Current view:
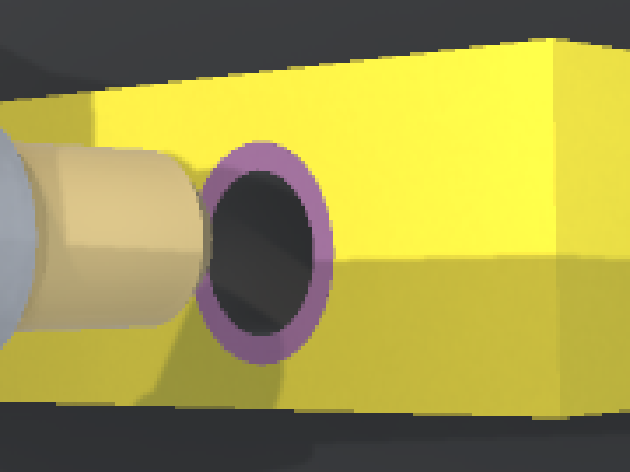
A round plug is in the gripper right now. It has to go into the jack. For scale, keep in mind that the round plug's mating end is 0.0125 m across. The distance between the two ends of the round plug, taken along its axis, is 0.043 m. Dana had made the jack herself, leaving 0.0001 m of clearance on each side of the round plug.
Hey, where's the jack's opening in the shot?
(259, 253)
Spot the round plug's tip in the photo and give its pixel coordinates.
(174, 238)
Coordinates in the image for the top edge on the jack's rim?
(259, 170)
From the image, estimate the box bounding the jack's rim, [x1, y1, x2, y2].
[207, 170, 313, 335]
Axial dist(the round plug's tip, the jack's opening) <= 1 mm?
no
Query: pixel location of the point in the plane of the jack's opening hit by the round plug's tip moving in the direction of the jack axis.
(281, 240)
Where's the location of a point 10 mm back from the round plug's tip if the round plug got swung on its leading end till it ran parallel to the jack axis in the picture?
(27, 236)
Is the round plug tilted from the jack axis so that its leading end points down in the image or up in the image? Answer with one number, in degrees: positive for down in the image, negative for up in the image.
0
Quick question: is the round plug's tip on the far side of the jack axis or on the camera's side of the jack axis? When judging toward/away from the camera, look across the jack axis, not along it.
camera's side
